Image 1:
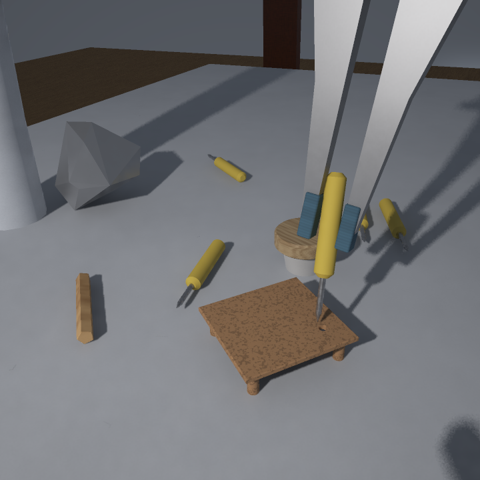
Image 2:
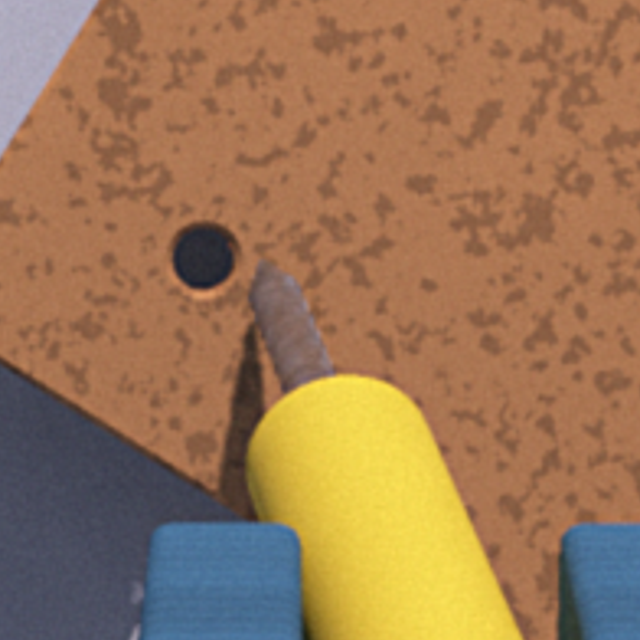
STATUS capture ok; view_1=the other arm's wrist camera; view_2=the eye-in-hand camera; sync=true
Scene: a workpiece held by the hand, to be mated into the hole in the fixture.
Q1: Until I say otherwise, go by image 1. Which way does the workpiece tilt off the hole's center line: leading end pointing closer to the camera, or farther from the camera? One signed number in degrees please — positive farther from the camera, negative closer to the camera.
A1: -24
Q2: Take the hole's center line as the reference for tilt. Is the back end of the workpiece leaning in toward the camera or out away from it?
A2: away
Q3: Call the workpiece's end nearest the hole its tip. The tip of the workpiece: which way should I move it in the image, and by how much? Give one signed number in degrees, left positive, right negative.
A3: -3°
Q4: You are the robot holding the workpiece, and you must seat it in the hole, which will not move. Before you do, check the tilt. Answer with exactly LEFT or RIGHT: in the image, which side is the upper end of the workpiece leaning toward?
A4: RIGHT
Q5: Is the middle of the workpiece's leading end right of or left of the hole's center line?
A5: Left
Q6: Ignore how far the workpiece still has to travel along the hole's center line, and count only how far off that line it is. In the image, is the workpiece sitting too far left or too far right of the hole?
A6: Left
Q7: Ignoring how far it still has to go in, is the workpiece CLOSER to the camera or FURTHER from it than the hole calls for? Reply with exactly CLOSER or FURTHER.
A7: FURTHER
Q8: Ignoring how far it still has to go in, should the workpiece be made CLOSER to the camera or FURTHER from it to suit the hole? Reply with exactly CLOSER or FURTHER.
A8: CLOSER
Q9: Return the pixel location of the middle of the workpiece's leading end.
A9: (317, 321)
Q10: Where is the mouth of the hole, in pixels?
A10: (322, 327)
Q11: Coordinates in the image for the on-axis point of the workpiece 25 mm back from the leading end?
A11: (324, 265)
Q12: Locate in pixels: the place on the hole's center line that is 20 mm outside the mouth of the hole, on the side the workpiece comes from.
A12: (325, 290)
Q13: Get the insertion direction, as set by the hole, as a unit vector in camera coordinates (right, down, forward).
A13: [0.03, 0.86, 0.50]
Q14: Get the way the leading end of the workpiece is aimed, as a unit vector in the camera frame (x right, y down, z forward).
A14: [-0.11, 0.99, 0.13]
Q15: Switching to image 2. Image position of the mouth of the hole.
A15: (204, 259)
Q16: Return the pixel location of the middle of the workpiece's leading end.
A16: (261, 262)
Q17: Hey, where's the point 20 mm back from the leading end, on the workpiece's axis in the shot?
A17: (332, 443)
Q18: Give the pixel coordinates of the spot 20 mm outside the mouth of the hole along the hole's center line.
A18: (232, 267)
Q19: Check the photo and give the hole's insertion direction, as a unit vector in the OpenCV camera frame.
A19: [-0.09, -0.10, 0.99]
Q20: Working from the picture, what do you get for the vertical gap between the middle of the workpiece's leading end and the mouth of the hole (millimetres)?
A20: 2.1
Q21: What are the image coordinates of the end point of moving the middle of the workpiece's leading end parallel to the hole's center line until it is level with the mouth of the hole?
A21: (258, 261)
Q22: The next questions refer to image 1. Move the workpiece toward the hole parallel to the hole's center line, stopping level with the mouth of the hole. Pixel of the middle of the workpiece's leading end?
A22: (317, 325)
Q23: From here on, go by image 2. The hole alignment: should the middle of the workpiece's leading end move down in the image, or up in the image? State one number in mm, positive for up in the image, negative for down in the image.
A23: +0.1
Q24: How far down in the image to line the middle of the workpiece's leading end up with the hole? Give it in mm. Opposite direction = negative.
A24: -0.1
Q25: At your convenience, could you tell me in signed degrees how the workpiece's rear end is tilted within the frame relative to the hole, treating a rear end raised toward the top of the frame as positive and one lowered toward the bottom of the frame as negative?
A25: -24°
